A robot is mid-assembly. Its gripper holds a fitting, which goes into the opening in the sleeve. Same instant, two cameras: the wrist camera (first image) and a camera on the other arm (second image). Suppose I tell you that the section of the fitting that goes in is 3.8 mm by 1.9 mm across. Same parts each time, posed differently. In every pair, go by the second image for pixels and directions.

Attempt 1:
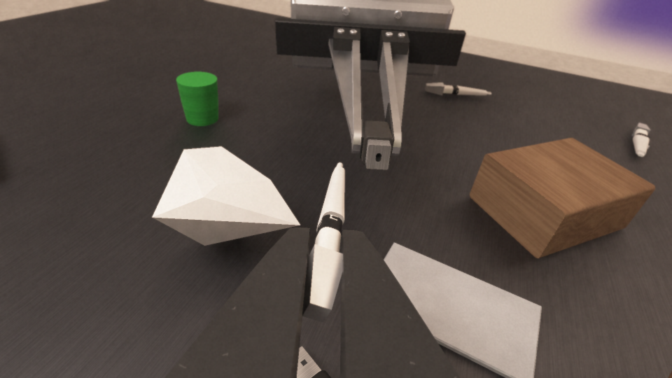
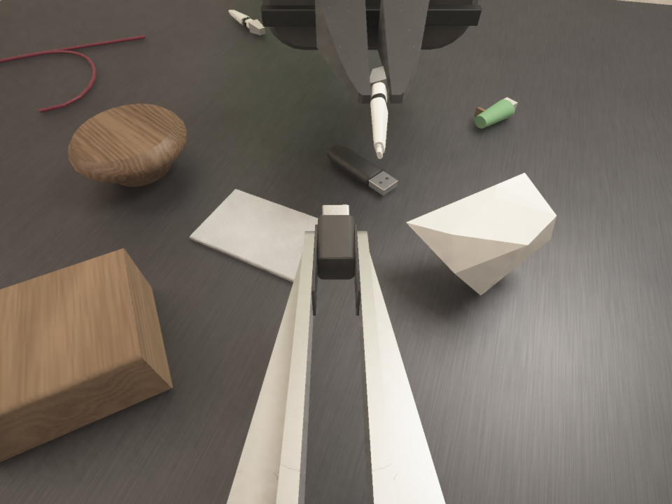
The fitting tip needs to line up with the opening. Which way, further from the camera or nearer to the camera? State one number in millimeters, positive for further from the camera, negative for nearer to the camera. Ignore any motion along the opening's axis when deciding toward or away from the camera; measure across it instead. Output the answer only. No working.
6.1
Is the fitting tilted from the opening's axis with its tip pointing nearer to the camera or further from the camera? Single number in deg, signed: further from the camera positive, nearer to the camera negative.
-5
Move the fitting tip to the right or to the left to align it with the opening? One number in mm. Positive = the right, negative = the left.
-18.0
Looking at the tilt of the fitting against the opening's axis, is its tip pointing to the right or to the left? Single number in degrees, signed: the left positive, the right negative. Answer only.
4
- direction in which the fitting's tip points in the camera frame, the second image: [-0.06, 0.79, -0.61]
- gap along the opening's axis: 23.9 mm

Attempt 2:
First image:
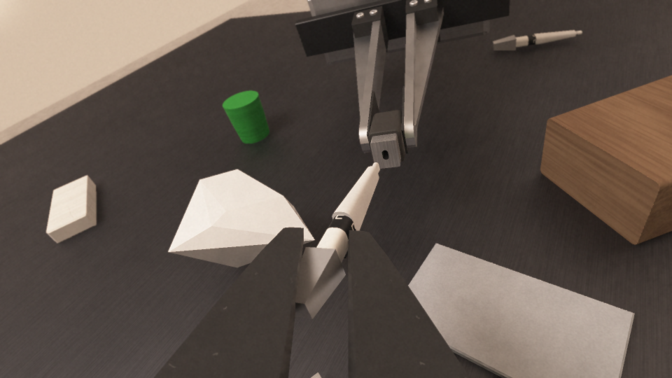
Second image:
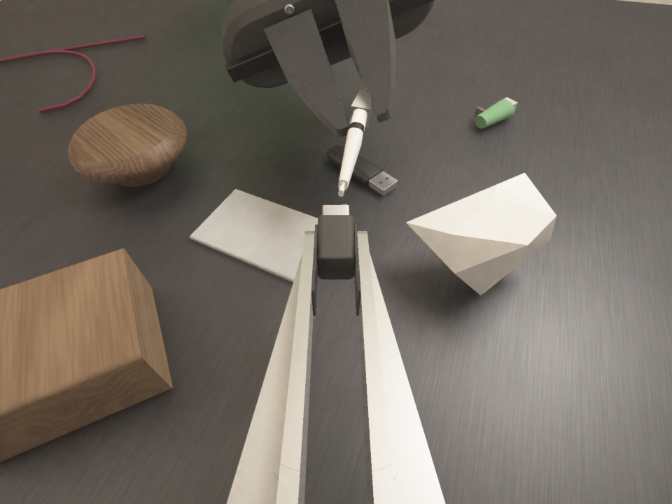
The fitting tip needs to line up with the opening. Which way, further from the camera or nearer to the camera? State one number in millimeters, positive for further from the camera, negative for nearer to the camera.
1.1
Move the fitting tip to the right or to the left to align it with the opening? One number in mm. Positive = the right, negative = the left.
-2.1
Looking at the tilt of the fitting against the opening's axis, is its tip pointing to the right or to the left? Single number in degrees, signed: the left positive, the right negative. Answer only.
11
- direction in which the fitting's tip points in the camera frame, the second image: [-0.19, 0.82, -0.54]
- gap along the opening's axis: 9.7 mm

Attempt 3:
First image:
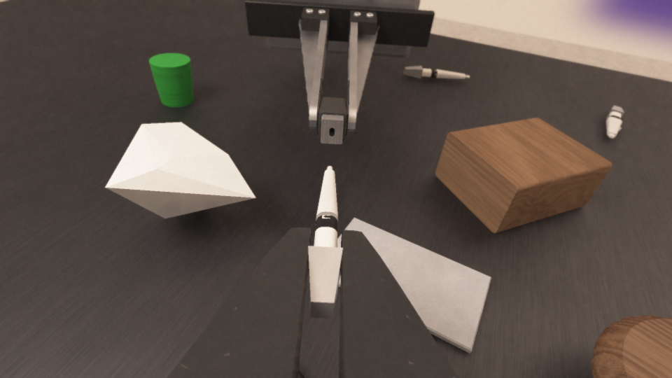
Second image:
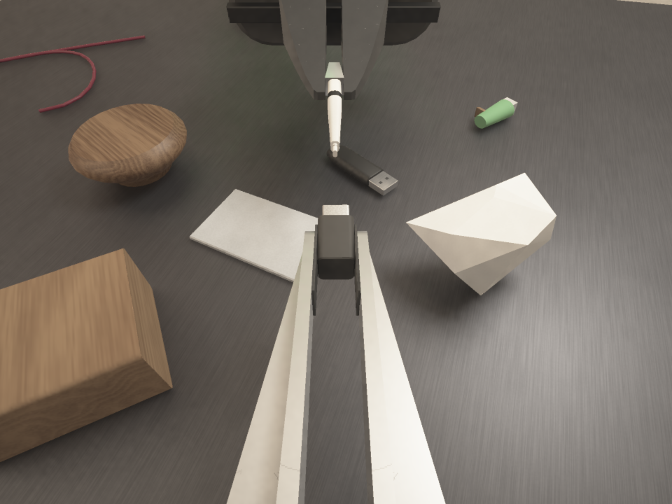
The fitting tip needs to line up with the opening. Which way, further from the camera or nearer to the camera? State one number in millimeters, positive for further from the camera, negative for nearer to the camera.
0.0
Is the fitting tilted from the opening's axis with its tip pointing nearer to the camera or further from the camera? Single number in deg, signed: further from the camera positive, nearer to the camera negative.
0
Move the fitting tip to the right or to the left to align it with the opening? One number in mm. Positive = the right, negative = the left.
0.0
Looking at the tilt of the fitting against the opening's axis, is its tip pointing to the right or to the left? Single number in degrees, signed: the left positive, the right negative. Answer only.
0
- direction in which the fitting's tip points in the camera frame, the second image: [0.01, 0.83, -0.55]
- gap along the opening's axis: 33.1 mm

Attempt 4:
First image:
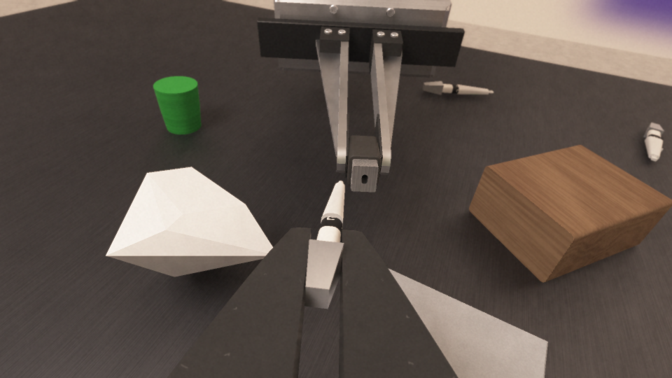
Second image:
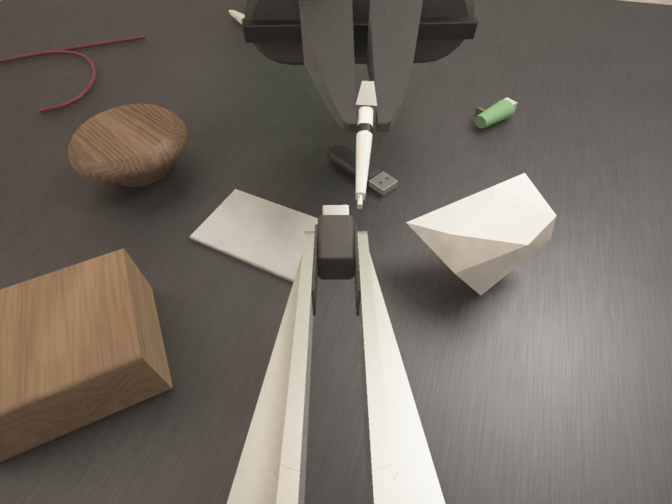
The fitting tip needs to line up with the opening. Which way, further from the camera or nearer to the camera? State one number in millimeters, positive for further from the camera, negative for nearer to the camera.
-0.8
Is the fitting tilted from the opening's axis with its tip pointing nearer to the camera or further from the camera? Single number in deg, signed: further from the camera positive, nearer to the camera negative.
9
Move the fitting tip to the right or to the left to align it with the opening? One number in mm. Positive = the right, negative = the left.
-9.2
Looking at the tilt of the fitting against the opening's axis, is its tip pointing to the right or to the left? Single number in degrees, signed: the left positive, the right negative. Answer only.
6
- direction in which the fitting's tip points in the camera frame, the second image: [-0.08, 0.91, -0.42]
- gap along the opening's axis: 4.3 mm
